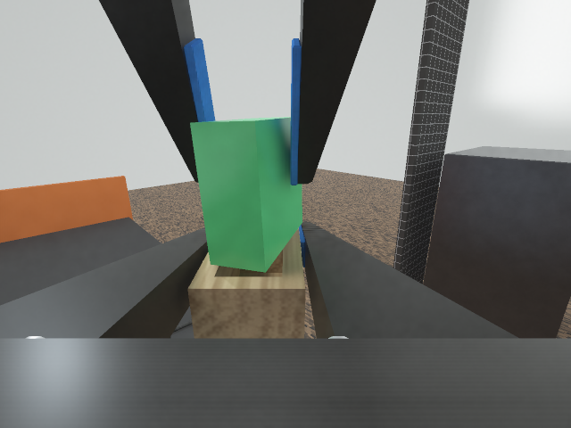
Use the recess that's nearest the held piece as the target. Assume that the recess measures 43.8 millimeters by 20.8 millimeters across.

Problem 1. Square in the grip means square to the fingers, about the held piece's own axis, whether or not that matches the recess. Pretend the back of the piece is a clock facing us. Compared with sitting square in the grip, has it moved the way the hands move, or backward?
It has moved the way the hands move, 18°.

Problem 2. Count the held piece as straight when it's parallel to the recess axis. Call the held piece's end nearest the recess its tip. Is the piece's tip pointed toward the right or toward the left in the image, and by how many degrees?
Toward the right, 2°

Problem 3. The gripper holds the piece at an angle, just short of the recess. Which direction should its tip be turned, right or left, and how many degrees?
Left, 2 degrees

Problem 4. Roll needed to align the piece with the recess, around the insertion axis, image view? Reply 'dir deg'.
ccw 18

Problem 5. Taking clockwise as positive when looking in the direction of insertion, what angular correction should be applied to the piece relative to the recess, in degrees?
-18°

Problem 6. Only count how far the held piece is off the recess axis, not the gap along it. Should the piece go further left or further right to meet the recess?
left

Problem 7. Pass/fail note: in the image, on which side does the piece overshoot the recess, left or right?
Right

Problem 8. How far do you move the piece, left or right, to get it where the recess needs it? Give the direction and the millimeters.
3.0 mm left
